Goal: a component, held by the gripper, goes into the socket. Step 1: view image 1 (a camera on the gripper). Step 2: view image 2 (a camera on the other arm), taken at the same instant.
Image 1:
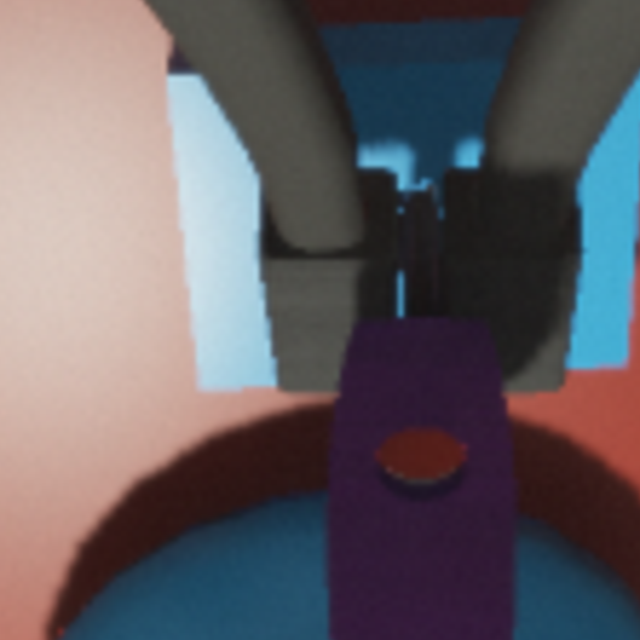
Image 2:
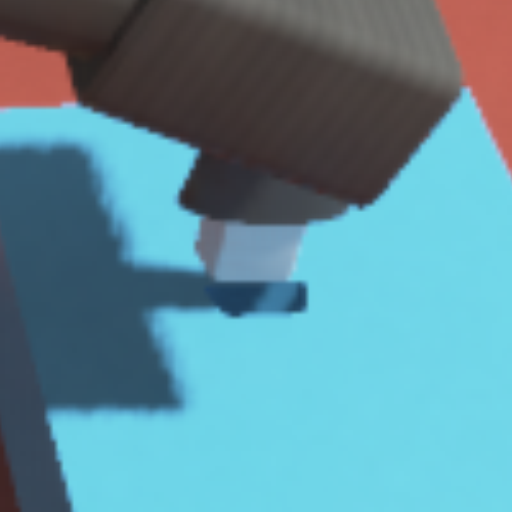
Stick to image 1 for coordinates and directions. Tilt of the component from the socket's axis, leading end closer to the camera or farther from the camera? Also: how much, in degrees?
closer, 4 degrees

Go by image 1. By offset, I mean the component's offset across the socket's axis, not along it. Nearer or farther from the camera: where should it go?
farther

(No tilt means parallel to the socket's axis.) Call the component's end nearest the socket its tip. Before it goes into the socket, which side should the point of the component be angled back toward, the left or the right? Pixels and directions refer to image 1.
It should be angled back toward the left.

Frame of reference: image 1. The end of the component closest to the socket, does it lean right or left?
It leans right.

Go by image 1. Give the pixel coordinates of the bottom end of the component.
[419, 212]

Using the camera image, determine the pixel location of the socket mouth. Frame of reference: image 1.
[418, 211]

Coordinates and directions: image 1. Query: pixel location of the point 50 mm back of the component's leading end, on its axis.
[421, 550]

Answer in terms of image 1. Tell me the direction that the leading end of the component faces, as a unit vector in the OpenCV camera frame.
[0.01, -0.66, 0.75]

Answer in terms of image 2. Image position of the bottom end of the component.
[246, 265]

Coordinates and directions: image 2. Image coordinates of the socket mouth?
[260, 299]

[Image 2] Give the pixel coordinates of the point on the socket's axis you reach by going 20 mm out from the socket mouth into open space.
[296, 20]

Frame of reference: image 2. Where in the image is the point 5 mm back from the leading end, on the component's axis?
[263, 202]

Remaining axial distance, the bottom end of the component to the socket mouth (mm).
3 mm

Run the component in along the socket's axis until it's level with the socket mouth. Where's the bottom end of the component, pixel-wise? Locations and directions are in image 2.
[242, 300]

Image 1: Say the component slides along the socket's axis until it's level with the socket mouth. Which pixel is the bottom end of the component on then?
[417, 200]

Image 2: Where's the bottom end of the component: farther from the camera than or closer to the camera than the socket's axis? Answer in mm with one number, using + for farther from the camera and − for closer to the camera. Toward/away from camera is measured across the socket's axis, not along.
0
